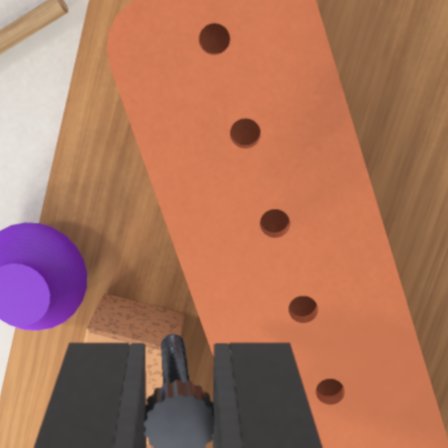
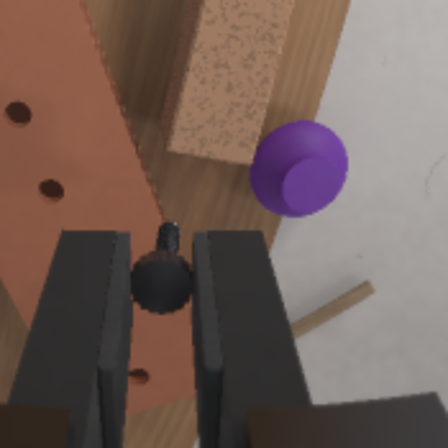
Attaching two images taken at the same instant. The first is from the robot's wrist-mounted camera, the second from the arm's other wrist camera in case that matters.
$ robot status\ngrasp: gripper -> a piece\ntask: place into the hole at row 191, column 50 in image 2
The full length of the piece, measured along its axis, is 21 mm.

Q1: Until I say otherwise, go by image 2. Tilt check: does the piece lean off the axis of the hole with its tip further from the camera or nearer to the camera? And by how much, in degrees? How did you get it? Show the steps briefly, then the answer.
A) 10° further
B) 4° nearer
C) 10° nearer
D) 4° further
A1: If it were straight, the piece would be seen about 28° from end-on
It's seen about 24° from end-on
Its tail end leans 28 - 24 = 4° nearer to the camera, so its tip points further from the camera
=> D

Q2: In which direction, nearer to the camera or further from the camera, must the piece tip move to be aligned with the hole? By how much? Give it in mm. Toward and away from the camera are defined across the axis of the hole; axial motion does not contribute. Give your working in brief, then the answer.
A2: Image 2: tip at [169, 231], hole at [50, 191]
Image 1: tip at [172, 344], hole at [303, 309]
Let g be the gap along the axis, d the offset away from image 2's camera, and s the offset to the right in image 2
s ≈ 21.9 mm
In image 2 it looks 3.1 mm out along the axis: 0.41 g + 0.89 d - 0.19 s = 3.1
In image 1 it looks 2.5 mm out along the axis: 0.42 g - 0.89 d - 0.19 s = 2.5
Solving: g = 16.8 mm, d = 0.4 mm
=> Nearer, 0.4 mm

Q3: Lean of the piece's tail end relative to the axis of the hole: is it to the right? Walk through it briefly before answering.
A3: Tip at [169, 231]
20 mm back along its center line: [161, 285]
If it were straight, that would be at [182, 292]
The difference has a component of 21.1 px to the left
At about 6.77 px/mm, that's 21.1 / 6.77 = 3.1 mm
Its tail end leans asin(3.1 / 20) = 9° that way, so its tip points to the right
=> No

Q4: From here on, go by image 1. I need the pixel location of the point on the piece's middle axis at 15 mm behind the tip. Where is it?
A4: [177, 400]

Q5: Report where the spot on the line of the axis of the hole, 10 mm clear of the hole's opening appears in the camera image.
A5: [307, 335]

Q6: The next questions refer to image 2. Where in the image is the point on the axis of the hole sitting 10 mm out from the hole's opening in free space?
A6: [46, 213]

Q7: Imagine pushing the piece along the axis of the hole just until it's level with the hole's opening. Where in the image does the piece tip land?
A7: [161, 192]

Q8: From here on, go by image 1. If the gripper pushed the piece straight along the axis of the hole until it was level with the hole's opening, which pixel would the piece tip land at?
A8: [182, 300]

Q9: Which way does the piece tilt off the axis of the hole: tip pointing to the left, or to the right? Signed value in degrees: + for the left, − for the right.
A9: 9

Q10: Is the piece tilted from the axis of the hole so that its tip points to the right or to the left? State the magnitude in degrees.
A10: Left, 9°
